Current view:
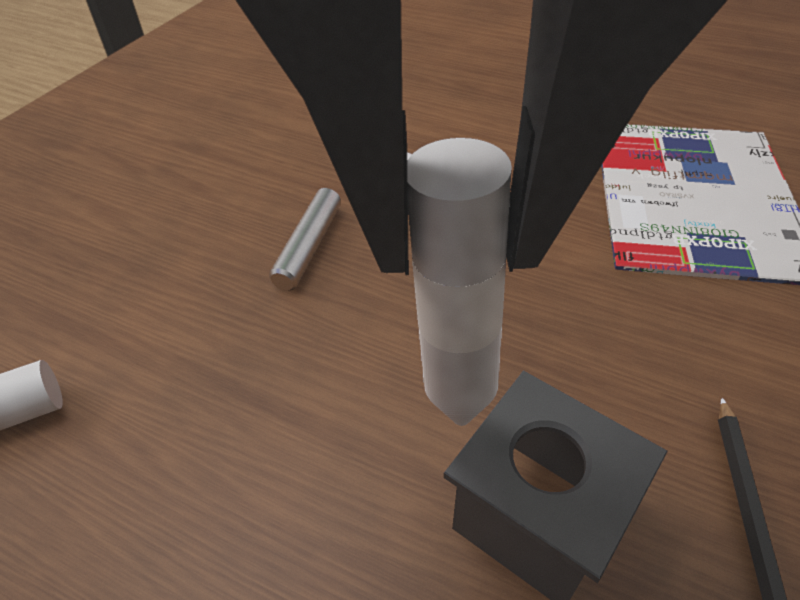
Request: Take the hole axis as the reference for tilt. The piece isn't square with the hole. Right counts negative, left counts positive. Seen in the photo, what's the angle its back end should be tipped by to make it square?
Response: -4°
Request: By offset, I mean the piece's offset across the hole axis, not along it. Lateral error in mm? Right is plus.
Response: -26.5 mm
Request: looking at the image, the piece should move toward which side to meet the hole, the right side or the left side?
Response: the right side
